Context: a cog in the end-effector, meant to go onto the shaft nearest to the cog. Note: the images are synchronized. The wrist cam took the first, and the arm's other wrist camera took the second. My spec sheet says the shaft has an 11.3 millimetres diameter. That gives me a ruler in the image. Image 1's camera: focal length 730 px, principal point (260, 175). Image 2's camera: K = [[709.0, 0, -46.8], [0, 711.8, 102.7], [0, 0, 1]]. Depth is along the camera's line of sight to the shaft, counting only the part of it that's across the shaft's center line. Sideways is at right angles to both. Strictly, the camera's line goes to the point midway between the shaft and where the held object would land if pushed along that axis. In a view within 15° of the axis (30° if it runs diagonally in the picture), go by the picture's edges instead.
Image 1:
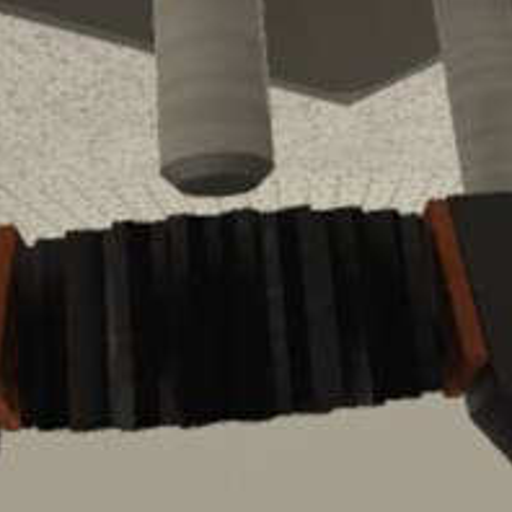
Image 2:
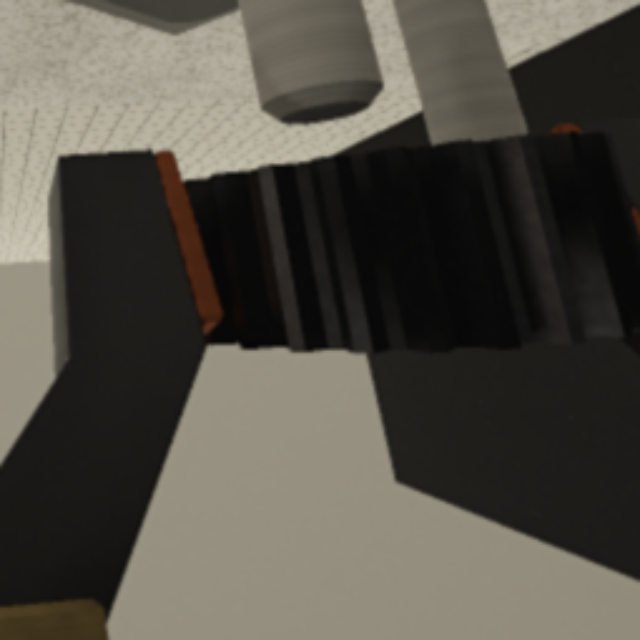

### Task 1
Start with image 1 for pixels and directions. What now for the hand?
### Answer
Tilt the cog's rear end 5 deg to the near side, pivoting on its leading end. Move the cog 2.2 mm to the far side. Then guide it straight on.
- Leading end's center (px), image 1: (225, 242)
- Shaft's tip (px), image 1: (218, 186)
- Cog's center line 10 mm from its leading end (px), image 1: (233, 354)
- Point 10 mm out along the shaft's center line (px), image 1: (224, 289)
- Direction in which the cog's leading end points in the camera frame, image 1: [-0.09, -0.97, 0.21]
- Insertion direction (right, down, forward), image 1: [-0.07, -0.95, 0.29]
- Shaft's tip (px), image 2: (324, 113)
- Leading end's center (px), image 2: (353, 168)
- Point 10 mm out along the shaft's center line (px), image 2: (347, 214)
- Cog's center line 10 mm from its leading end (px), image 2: (376, 277)
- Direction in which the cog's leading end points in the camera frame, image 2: [-0.09, -0.97, 0.21]
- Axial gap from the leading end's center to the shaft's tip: 6.1 mm
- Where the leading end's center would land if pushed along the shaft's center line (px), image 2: (339, 107)
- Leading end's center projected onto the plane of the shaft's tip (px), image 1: (221, 179)
